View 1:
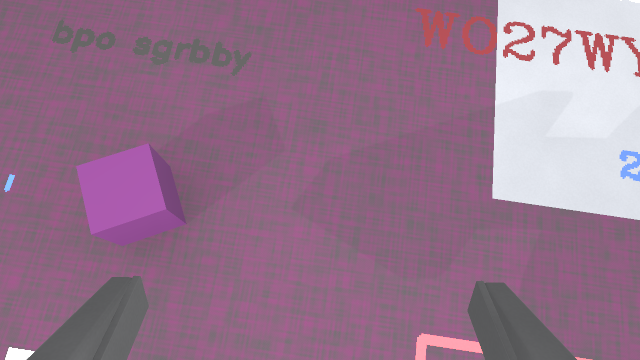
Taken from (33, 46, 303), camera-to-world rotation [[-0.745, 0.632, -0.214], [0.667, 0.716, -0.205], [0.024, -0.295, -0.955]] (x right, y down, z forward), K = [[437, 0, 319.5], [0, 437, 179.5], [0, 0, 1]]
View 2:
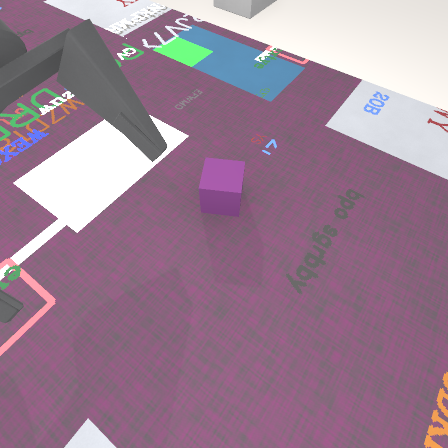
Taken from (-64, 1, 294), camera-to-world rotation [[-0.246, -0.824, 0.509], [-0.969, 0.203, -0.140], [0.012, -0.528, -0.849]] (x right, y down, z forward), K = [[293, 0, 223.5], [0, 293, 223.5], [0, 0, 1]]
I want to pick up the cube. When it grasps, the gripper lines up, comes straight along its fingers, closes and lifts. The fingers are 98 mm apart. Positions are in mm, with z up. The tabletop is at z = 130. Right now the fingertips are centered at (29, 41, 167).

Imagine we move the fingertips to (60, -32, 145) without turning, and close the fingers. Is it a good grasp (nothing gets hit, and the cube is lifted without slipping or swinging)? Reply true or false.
true

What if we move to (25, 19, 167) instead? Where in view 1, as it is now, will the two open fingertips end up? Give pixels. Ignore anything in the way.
(114, 226) and (427, 231)

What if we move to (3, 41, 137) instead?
(230, 247) and (489, 251)

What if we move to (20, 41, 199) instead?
(128, 256) and (545, 262)

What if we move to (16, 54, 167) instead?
(206, 293) and (531, 298)

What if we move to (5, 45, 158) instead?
(222, 252) and (518, 257)

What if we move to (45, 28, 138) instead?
(117, 297) and (387, 301)
